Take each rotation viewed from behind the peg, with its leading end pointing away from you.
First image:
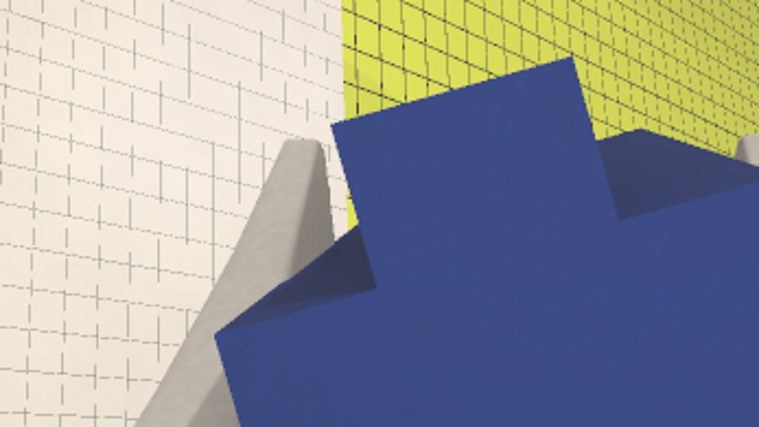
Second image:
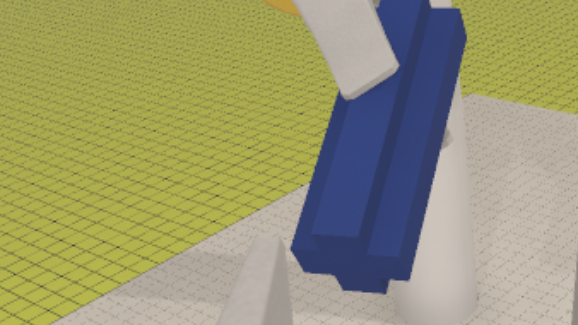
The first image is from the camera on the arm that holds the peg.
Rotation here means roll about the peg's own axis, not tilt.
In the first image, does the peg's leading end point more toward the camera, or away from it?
Away
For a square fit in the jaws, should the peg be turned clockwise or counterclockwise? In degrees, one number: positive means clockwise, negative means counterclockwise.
15.2
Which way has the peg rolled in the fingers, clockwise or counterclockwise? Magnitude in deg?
Counterclockwise, 15.2 deg
